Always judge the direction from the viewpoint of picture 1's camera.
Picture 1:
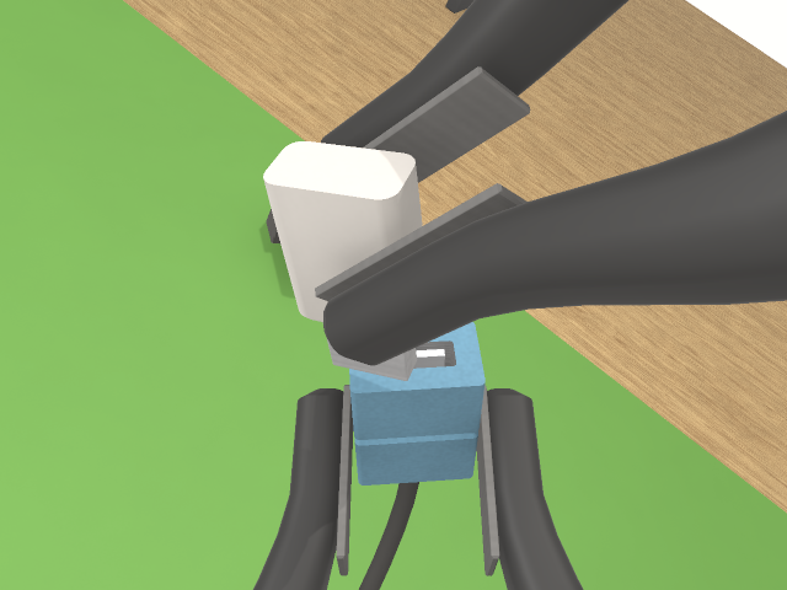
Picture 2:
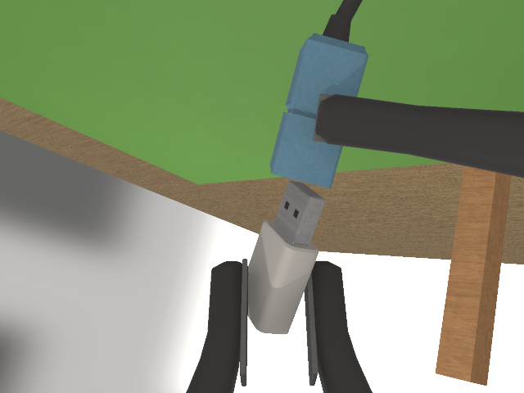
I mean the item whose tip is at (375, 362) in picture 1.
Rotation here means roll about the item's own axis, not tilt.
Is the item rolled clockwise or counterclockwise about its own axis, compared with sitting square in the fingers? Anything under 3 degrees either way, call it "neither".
Clockwise
